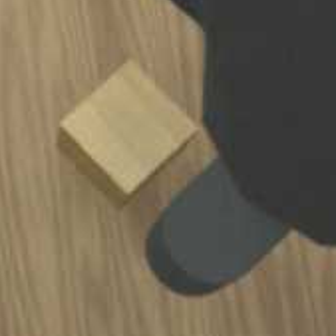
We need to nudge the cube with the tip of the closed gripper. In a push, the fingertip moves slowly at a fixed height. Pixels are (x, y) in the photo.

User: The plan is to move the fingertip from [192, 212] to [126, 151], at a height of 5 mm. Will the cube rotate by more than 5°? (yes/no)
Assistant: no
